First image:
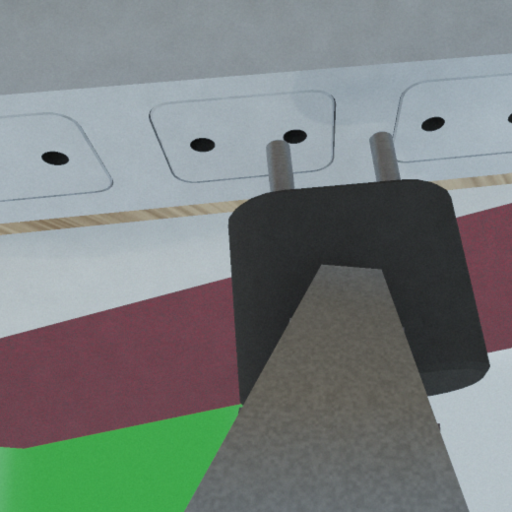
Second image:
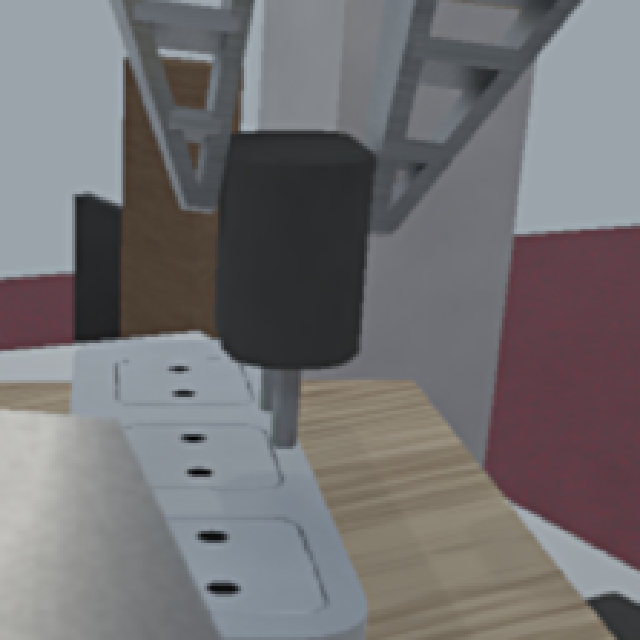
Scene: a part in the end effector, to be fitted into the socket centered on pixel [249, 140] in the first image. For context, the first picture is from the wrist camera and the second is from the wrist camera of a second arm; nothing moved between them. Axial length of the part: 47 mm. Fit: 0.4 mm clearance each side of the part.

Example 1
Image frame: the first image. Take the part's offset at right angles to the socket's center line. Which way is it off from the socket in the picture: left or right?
Right
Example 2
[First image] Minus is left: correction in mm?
-15.4 mm
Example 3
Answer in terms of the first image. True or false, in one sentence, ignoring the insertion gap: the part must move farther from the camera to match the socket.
True, it must move farther from the camera.
